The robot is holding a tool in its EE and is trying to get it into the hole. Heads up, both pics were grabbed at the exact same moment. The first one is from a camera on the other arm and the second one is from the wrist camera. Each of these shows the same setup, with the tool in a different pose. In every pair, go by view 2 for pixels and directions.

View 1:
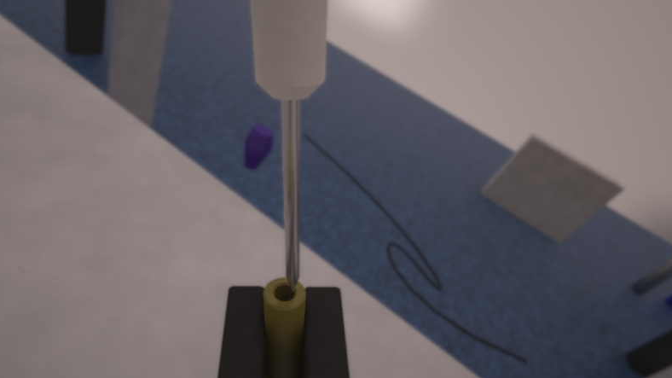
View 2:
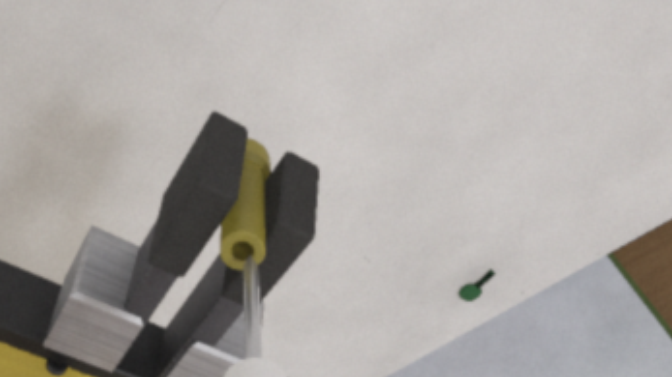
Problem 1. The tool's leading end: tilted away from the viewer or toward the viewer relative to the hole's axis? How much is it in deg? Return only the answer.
Away, 6°
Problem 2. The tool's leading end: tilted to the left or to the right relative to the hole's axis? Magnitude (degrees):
Left, 1°
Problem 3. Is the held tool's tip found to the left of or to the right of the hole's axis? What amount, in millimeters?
Right, 1 mm

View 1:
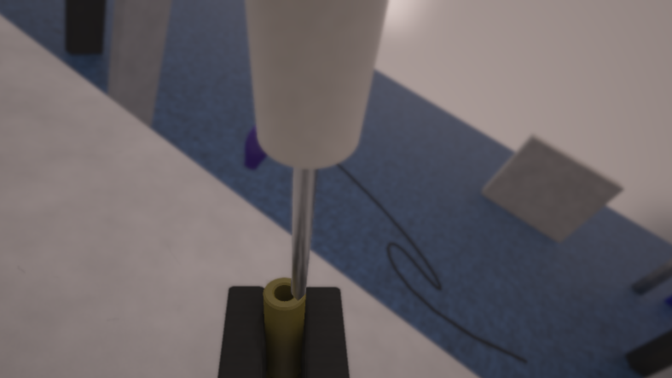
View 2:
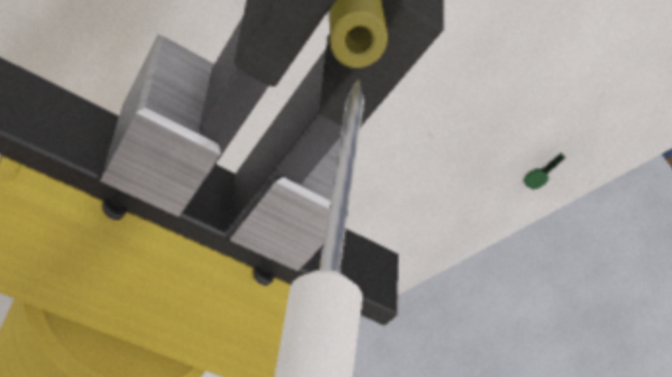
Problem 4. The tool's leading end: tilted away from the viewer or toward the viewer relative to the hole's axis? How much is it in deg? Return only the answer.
Toward, 12°
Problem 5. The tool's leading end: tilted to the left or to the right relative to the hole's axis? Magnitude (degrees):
Right, 11°
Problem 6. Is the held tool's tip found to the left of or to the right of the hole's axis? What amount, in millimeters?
Left, 1 mm
